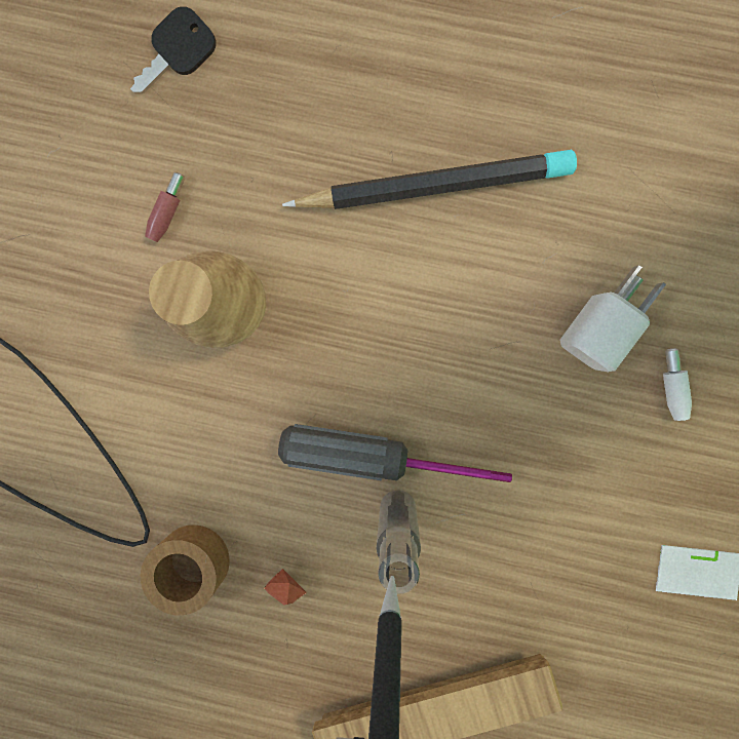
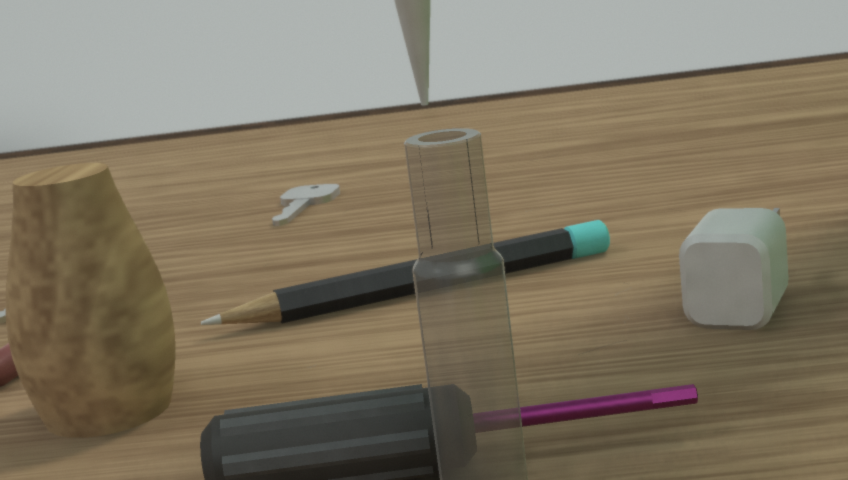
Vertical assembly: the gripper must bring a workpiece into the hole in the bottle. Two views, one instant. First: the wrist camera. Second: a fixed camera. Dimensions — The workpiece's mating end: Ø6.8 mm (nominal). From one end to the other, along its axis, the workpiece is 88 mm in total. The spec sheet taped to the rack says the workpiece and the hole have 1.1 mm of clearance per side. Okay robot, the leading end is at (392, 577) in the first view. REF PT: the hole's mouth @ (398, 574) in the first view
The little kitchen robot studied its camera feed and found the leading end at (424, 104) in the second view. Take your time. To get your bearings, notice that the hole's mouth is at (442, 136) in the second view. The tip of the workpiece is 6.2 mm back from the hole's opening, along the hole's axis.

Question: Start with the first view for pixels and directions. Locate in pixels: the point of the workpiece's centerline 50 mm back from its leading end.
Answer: (385, 696)
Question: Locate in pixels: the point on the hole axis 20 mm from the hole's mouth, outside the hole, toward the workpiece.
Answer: (399, 600)
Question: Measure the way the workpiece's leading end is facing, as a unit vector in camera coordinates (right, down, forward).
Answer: [0.06, -0.25, 0.97]
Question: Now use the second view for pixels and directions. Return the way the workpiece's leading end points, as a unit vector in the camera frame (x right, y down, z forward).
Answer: [0.11, 0.89, 0.45]
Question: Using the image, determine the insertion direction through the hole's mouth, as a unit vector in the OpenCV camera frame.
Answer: [0.12, 0.96, 0.27]
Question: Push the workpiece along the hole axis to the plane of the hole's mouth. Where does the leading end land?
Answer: (428, 137)
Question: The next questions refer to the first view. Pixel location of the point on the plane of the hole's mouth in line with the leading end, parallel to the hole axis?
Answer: (392, 570)
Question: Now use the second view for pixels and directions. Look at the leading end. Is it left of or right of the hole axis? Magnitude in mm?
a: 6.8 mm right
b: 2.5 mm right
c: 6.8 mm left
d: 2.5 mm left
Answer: d
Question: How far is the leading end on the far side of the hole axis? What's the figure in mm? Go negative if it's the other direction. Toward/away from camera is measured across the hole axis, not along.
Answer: 1.1
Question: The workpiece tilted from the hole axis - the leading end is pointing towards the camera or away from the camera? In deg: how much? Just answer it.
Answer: Away, 11°
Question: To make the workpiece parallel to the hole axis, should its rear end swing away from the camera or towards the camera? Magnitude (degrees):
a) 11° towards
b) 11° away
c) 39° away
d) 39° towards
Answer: b
